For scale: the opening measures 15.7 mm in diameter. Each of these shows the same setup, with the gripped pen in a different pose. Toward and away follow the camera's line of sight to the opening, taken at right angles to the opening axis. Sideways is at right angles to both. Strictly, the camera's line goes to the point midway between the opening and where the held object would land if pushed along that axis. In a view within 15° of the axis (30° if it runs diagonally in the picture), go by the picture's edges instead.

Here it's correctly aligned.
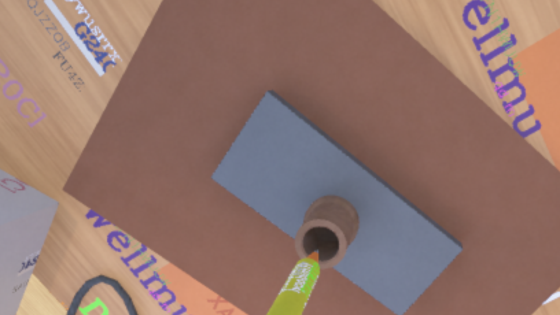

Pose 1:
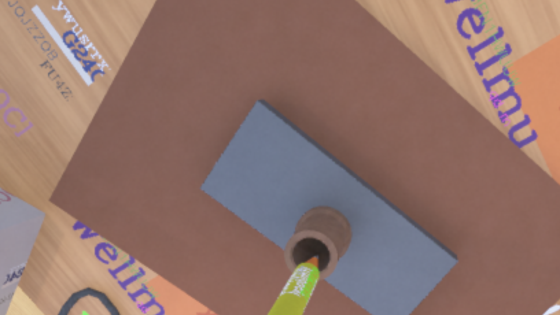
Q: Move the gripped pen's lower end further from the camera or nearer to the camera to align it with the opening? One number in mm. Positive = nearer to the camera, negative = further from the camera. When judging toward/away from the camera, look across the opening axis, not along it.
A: -1
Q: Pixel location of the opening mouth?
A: (310, 256)
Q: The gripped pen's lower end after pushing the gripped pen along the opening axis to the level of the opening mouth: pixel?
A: (316, 256)

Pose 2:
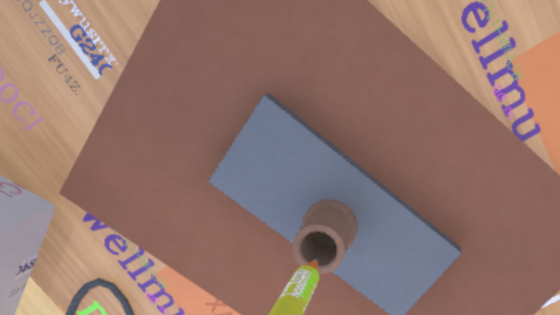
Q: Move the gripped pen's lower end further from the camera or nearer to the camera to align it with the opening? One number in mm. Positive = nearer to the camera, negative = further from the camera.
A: +2
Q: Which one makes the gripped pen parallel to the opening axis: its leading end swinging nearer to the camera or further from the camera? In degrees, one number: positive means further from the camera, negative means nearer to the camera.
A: -3
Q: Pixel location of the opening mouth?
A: (318, 249)
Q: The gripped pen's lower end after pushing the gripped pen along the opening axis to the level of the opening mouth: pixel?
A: (318, 254)

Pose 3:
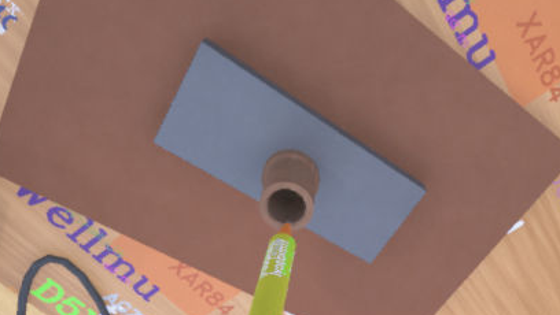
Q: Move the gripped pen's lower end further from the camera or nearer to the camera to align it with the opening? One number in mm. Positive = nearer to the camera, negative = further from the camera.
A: +1
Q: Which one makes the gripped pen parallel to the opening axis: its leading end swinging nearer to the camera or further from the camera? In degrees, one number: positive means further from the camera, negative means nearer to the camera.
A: -1
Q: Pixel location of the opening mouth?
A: (286, 207)
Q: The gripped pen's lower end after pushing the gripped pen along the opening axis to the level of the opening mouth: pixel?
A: (290, 209)

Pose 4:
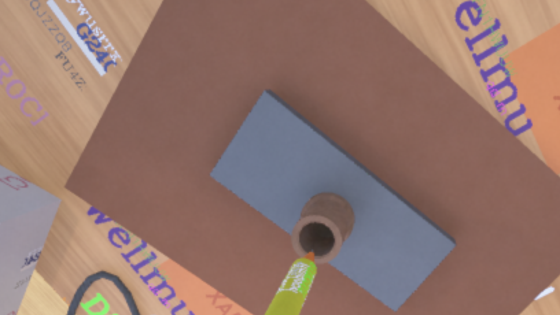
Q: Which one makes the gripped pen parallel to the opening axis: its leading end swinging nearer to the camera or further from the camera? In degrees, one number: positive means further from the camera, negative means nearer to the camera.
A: -1
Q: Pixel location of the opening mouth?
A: (316, 240)
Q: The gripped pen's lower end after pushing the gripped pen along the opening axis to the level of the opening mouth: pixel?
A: (319, 240)

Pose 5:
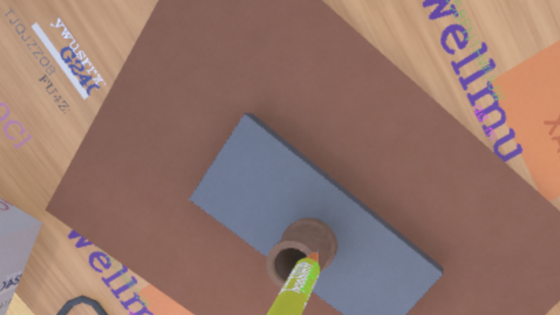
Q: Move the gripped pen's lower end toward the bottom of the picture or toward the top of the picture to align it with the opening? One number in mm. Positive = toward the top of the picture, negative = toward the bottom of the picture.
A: -7
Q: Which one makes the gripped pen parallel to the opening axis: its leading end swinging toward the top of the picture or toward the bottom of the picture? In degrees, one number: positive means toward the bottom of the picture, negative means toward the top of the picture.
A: +3
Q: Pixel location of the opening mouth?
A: (292, 266)
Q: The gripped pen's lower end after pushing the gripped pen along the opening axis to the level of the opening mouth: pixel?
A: (317, 250)

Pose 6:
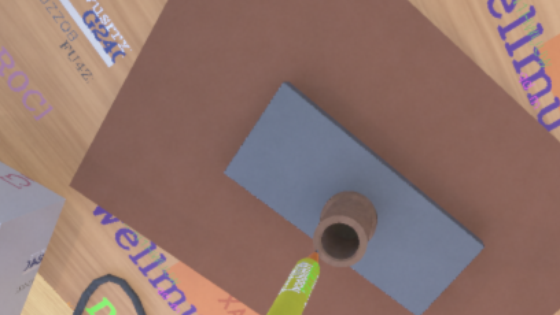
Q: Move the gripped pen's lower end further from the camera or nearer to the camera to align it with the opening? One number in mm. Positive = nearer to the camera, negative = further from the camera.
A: +8
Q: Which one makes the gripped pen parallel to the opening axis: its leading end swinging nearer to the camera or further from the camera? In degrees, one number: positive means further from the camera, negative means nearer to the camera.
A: 0
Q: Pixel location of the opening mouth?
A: (340, 242)
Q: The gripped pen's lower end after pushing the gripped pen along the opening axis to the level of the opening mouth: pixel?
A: (317, 250)

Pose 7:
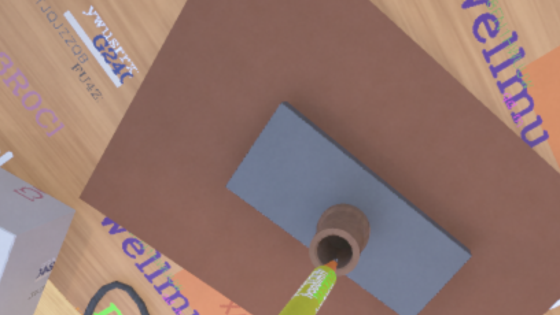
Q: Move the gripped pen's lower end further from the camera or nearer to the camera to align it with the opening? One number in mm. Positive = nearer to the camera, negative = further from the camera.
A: -2
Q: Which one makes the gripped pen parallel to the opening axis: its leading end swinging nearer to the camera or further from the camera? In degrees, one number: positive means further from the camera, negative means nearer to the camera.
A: 0
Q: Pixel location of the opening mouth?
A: (334, 252)
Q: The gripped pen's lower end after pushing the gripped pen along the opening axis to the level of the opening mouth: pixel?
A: (340, 250)
